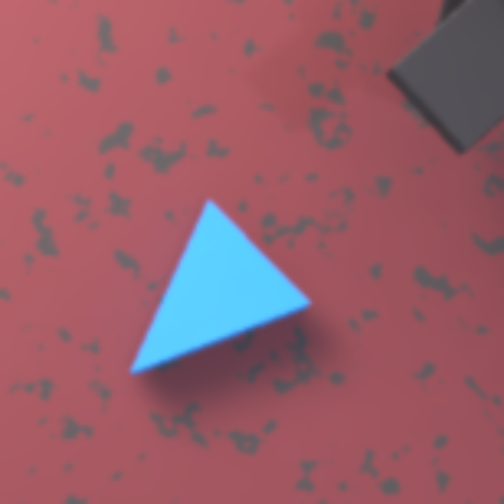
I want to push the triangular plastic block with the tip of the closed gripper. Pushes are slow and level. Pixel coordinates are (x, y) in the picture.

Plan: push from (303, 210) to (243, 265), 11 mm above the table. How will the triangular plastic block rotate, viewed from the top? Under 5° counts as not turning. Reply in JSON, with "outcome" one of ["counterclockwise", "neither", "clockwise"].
{"outcome": "neither"}
